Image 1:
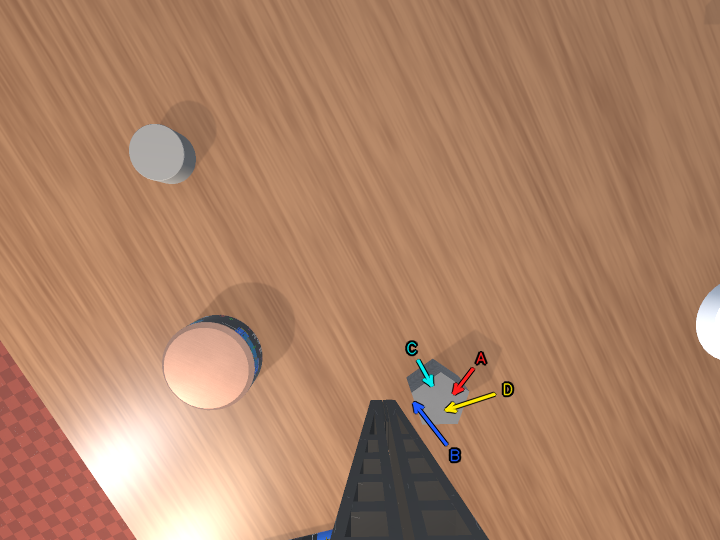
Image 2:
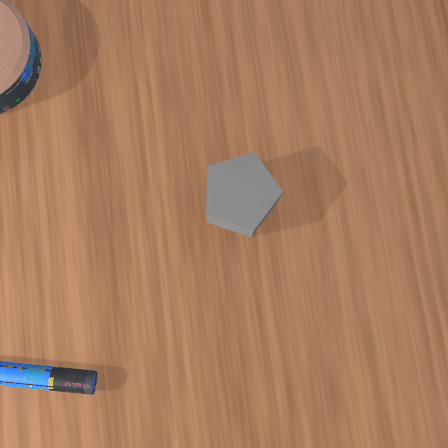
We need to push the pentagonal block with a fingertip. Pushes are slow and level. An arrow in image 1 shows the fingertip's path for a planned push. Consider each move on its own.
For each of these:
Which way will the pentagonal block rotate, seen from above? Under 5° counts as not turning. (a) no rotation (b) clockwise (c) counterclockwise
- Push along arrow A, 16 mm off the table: b
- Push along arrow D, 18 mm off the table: b
